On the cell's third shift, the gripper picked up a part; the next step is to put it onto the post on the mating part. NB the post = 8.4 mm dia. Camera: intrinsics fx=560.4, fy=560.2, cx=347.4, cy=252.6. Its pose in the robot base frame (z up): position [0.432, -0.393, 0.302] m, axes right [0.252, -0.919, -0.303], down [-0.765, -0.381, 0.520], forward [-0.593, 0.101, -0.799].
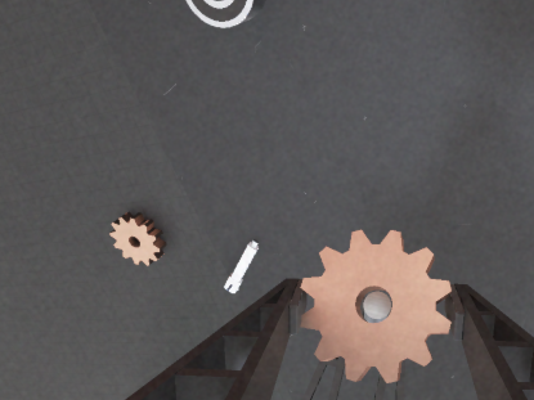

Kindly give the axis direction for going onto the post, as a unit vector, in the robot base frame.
[-0.71, 0.00, -0.70]
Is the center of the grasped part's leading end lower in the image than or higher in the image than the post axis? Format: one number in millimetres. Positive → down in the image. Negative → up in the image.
1.4
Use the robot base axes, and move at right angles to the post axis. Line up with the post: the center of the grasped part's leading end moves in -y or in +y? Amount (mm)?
+y, 0.5 mm
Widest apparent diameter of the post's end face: 28 px
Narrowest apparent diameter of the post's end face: 27 px
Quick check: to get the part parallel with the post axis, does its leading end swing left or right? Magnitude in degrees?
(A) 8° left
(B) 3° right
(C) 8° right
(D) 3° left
A
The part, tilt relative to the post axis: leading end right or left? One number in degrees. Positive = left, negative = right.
-8
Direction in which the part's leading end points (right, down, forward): [0.17, 0.18, 0.97]
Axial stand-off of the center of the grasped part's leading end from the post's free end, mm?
Hard to tell from nearly end-on: probably 0 to 18 mm. A side view would help.
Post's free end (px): (377, 305)
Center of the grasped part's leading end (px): (377, 307)
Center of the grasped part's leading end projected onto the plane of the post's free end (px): (377, 309)
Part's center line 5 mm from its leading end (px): (375, 305)
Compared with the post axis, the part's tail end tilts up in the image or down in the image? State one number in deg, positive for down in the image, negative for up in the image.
0
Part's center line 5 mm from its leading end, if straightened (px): (378, 305)
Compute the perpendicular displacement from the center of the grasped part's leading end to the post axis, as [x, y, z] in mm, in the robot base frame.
[0.9, 0.5, -0.9]
